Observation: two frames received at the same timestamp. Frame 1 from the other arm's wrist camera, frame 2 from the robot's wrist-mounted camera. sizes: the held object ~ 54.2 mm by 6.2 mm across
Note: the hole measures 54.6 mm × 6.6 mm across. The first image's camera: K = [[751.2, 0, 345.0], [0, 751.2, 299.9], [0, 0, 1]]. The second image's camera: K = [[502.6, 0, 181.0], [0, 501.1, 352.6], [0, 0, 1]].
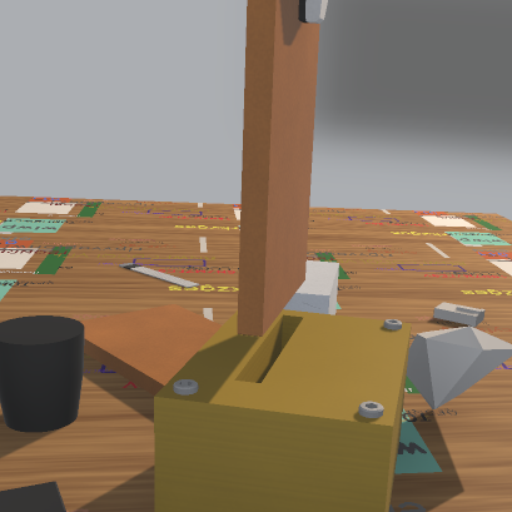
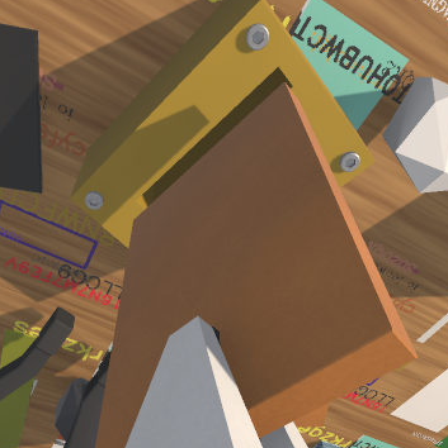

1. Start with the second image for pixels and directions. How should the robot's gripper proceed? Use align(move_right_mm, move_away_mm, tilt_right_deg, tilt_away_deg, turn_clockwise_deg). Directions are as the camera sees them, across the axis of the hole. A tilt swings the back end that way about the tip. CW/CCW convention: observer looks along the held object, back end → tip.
align(-0.1, 0.0, 0, 0, 0)
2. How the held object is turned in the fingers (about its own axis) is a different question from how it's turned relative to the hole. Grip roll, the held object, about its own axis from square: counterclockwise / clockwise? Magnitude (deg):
0.0°
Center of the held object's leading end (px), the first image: (275, 304)
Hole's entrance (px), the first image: (273, 344)
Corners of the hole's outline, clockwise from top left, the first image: (283, 314), (303, 317), (261, 383), (234, 380)
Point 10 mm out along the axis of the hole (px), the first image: (275, 310)
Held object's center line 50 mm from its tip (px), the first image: (283, 116)
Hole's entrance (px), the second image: (208, 148)
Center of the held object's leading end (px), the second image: (209, 165)
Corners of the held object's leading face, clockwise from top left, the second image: (133, 219), (284, 81), (299, 101), (148, 233)
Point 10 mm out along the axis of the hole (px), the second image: (208, 162)
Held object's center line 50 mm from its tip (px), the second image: (215, 271)
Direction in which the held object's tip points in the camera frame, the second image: [0.02, -0.69, 0.72]
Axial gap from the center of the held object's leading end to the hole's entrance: 11.8 mm
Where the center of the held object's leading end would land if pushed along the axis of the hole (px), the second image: (208, 148)
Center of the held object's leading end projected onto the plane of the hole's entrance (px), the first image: (273, 344)
